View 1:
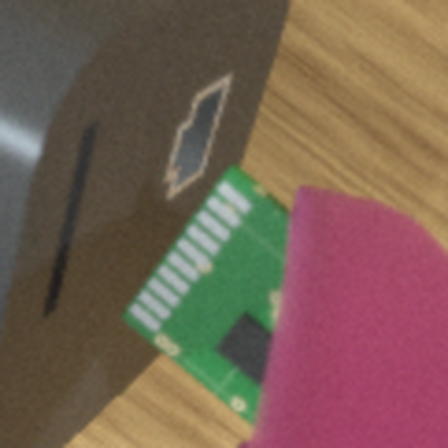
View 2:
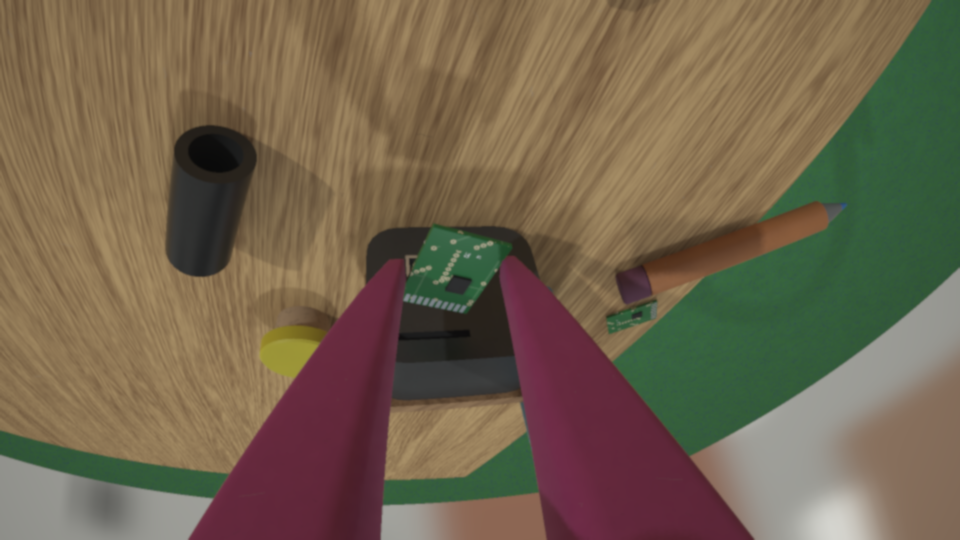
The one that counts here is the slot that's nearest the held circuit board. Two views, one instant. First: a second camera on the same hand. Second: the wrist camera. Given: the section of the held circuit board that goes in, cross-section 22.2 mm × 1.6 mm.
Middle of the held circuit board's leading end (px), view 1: (175, 242)
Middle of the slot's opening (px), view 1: (69, 224)
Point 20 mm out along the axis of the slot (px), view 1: (241, 314)
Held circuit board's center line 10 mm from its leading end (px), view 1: (249, 305)
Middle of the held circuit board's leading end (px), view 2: (432, 305)
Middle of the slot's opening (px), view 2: (434, 335)
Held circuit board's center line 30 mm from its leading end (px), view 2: (470, 241)
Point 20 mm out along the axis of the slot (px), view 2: (438, 299)
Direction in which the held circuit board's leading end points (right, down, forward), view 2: [-0.41, 0.61, 0.68]
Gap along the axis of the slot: 9.5 mm
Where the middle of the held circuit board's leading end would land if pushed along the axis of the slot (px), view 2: (430, 321)
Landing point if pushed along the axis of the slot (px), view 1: (97, 202)

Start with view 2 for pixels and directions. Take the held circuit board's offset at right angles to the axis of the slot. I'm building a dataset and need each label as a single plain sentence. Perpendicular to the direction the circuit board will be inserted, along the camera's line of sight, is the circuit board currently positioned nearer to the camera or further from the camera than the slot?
It is positioned further from the camera.

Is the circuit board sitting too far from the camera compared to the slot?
Yes

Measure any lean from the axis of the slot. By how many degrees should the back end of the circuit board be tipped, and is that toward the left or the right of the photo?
15°, toward the left.

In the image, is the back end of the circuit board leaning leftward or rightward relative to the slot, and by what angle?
Rightward, 15°

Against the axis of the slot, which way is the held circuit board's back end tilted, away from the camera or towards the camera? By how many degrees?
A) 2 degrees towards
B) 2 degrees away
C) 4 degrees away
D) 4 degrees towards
C

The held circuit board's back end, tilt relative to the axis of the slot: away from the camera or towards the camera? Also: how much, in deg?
Away, 4 degrees

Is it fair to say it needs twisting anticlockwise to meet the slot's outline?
Yes

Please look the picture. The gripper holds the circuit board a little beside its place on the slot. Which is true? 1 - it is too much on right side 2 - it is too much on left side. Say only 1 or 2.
2

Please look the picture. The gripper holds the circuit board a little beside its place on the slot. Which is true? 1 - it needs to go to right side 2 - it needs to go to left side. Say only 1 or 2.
1

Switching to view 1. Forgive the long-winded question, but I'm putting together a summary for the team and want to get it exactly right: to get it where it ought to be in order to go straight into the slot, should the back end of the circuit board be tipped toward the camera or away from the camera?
Toward

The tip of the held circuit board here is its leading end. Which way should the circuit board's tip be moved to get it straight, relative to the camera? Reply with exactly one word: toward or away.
away
